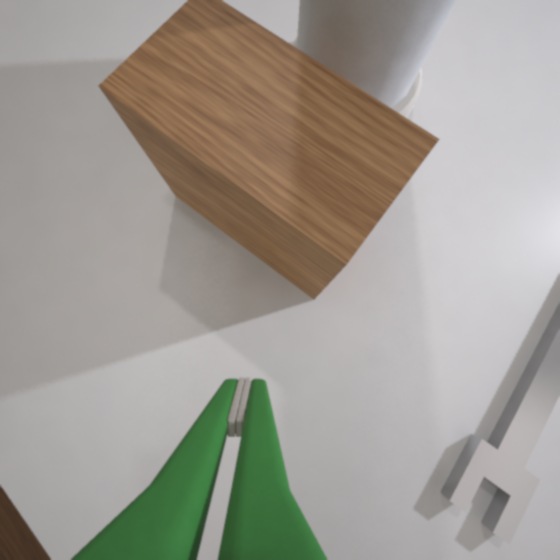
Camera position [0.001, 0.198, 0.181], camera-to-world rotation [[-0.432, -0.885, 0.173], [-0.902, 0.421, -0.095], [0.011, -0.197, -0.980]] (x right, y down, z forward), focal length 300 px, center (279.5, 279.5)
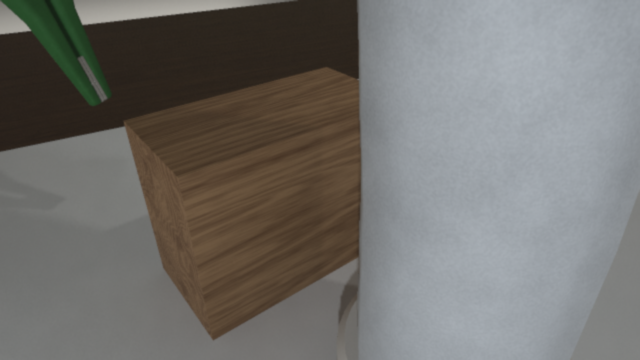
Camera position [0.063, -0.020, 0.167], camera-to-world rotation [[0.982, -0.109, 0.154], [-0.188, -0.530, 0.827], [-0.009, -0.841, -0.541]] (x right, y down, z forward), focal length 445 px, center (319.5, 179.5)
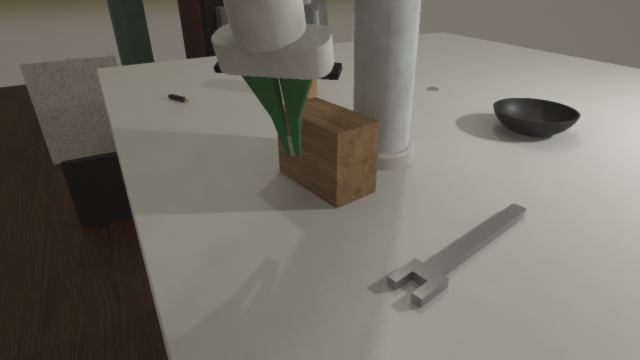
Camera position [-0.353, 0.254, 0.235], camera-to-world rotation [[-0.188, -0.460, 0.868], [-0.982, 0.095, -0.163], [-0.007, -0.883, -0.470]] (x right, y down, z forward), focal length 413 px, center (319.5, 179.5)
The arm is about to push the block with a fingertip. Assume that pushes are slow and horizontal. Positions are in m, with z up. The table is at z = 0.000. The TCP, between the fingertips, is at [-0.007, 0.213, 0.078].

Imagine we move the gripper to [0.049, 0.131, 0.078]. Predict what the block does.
It slides, and turns counterclockwise by about 40° (seen from above).

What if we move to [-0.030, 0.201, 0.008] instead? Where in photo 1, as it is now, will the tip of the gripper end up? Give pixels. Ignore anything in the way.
[295, 395]

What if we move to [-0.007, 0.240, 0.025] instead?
[206, 393]

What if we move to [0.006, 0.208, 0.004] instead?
[257, 340]

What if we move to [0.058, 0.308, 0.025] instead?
[30, 332]
